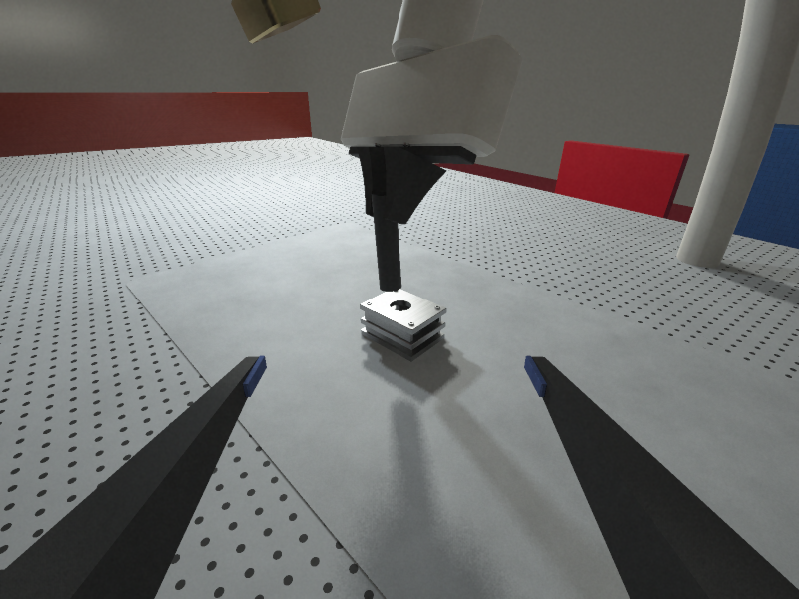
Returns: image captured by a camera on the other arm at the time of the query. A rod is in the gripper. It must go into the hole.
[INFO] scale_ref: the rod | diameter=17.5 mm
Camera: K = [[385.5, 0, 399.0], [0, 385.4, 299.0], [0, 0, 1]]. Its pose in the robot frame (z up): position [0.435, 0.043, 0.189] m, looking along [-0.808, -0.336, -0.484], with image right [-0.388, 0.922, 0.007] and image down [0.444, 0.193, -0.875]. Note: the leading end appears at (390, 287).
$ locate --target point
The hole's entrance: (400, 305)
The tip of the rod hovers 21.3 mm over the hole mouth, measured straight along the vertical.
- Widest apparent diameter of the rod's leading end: 22 px
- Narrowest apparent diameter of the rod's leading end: 8 px
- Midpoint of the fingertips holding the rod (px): (385, 219)
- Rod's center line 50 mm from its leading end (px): (385, 223)
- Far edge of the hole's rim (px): (400, 300)
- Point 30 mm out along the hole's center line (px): (400, 272)
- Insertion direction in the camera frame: [-0.01, 0.87, 0.48]
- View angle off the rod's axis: 67.9°
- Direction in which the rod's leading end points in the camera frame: [0.06, 0.91, 0.41]
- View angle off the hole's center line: 60.1°
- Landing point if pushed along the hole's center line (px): (390, 310)
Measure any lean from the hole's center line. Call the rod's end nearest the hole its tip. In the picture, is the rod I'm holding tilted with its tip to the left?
No
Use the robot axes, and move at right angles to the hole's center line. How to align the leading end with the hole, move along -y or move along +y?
+y
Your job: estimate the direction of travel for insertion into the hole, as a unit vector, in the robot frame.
[0.00, 0.00, -1.00]
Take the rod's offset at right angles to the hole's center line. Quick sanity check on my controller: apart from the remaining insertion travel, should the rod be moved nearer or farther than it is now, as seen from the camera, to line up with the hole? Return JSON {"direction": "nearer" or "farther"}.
{"direction": "farther"}
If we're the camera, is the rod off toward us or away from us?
toward us
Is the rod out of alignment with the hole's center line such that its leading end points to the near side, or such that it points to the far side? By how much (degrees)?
Near side, 4.9°
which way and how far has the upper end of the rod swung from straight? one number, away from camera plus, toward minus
+4.9°
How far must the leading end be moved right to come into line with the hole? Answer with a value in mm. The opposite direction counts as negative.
+8.0
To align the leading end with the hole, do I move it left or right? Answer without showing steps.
Right
